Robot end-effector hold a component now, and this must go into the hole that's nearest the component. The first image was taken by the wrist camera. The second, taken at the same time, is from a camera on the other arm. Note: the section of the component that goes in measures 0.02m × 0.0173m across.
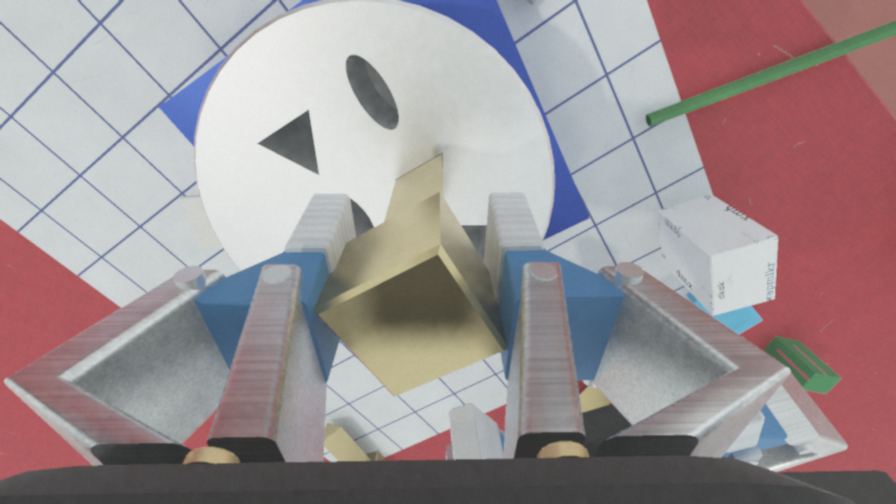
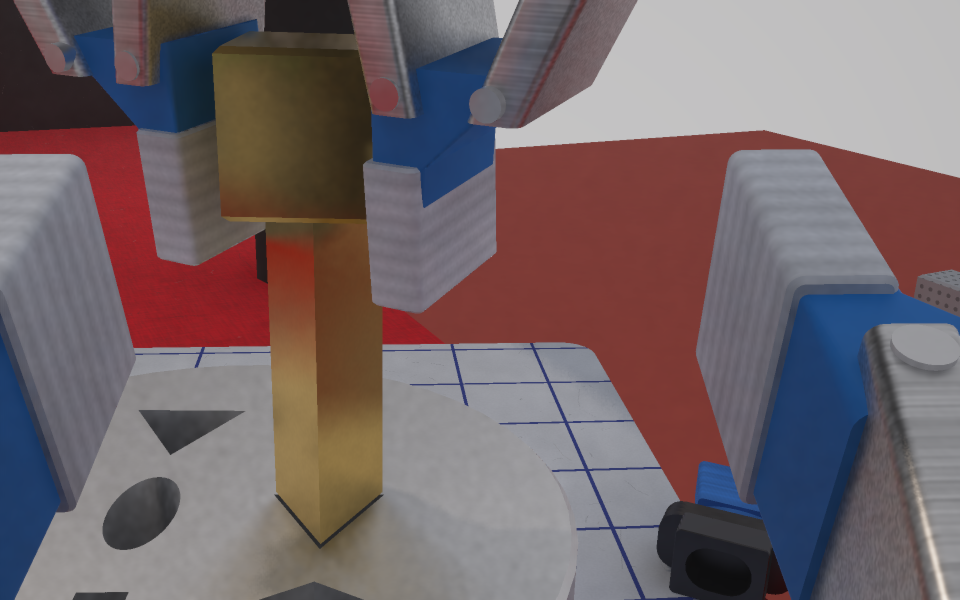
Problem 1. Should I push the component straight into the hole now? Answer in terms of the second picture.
Yes. It's lined up and straight, so guide it straight in.
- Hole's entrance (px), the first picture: (426, 180)
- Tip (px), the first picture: (426, 179)
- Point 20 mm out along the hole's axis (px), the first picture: (425, 200)
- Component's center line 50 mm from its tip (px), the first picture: (421, 244)
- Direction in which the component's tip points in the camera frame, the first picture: [-0.02, -0.50, 0.87]
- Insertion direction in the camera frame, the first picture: [-0.02, -0.50, 0.87]
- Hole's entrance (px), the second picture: (326, 511)
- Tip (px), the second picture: (326, 510)
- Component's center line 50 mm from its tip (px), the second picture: (321, 250)
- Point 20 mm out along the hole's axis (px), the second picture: (324, 413)
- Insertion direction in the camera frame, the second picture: [-0.03, 0.94, 0.34]
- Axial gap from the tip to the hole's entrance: 0.2 mm
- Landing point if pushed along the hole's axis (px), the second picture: (326, 511)
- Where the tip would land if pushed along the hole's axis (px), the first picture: (426, 179)
